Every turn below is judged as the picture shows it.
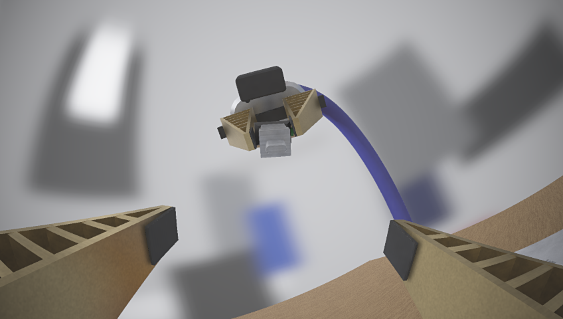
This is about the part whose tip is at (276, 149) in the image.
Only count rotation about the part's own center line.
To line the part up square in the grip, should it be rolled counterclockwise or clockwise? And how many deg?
counterclockwise, 14°
